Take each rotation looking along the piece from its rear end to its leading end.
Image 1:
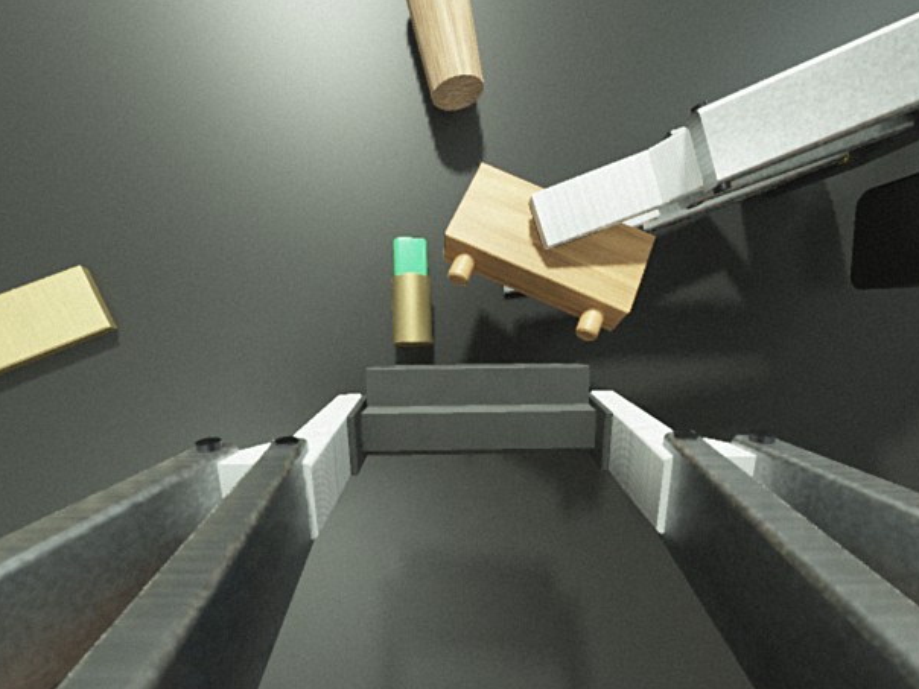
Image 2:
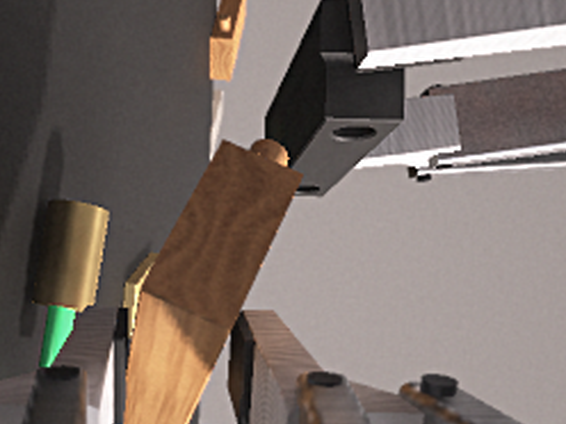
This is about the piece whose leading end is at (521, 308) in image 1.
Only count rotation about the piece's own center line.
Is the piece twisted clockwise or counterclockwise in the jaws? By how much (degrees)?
6° clockwise

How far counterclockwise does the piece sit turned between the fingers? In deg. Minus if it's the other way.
-6
